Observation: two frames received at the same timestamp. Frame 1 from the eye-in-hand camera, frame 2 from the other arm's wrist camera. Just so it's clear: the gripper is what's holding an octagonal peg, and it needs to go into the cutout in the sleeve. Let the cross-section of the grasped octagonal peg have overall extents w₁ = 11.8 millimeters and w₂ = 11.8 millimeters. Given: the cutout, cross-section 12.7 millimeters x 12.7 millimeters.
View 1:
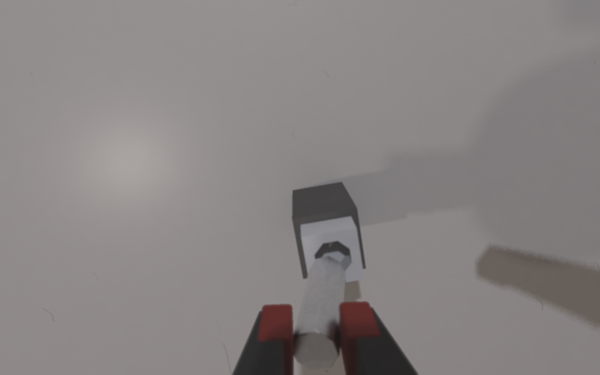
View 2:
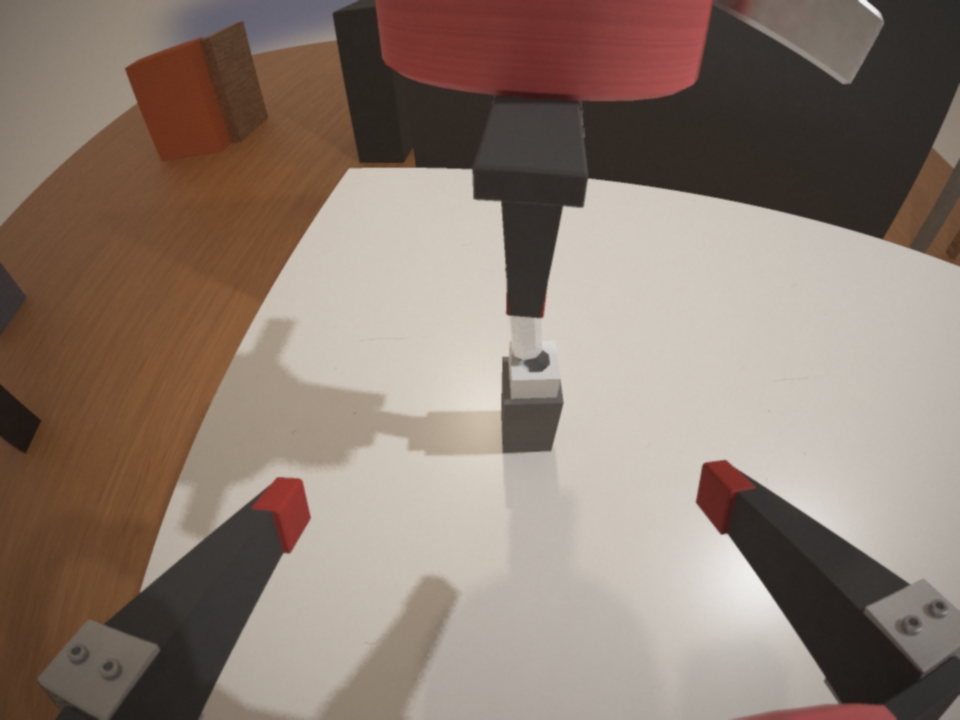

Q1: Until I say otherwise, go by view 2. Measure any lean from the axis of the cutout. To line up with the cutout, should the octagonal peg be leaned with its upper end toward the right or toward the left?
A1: Its upper end should be leaned toward the right.
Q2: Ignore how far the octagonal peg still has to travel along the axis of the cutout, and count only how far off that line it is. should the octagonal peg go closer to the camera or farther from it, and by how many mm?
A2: closer to the camera, 2 mm
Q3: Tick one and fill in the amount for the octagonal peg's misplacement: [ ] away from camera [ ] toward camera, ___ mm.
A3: Away from camera, 2 mm
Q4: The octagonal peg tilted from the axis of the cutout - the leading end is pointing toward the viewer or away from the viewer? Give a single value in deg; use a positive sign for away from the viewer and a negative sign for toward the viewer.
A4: -9
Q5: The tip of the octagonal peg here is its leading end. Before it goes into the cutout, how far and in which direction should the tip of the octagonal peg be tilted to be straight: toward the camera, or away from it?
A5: 9° away from the camera
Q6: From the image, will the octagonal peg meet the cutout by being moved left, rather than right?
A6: No
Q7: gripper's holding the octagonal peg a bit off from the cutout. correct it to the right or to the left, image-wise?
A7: to the right
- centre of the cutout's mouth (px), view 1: (333, 258)
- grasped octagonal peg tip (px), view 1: (327, 271)
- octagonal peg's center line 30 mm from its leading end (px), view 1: (318, 327)
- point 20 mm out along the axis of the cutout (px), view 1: (339, 284)
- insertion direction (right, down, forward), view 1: [-0.01, -0.22, 0.98]
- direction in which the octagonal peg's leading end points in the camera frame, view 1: [0.15, -0.33, 0.93]
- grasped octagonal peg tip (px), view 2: (527, 349)
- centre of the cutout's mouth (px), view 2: (534, 359)
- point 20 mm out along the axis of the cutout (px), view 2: (538, 328)
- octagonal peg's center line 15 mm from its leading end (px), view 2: (525, 321)
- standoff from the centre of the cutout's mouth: 3 mm
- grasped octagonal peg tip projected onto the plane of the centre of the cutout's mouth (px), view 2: (526, 354)
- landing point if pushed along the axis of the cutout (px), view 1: (326, 267)
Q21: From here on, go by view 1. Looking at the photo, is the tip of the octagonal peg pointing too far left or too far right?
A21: It's pointing too far right.
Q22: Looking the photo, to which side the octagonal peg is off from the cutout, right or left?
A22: Left
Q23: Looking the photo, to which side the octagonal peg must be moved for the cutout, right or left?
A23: Right
